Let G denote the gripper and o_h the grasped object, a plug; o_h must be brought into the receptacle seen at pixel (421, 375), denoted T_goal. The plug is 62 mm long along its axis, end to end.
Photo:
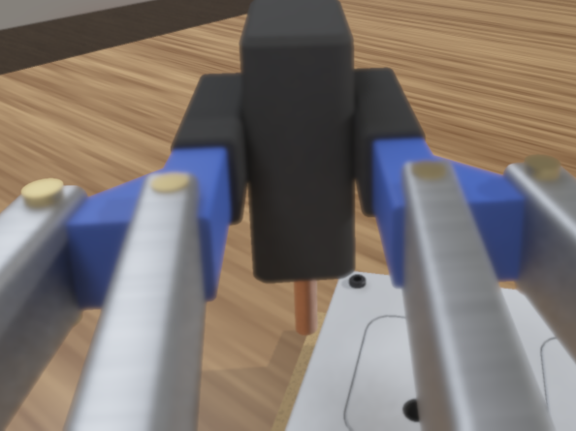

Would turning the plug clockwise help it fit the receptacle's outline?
Yes.
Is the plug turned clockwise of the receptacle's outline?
No.
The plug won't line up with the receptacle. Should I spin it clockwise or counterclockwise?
Spin it 17° clockwise.
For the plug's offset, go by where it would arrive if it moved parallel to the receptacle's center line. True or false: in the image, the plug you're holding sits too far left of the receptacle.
True
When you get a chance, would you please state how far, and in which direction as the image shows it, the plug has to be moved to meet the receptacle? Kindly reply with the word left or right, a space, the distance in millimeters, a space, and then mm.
right 25.1 mm
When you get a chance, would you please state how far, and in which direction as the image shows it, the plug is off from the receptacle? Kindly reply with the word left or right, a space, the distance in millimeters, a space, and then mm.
left 25.1 mm
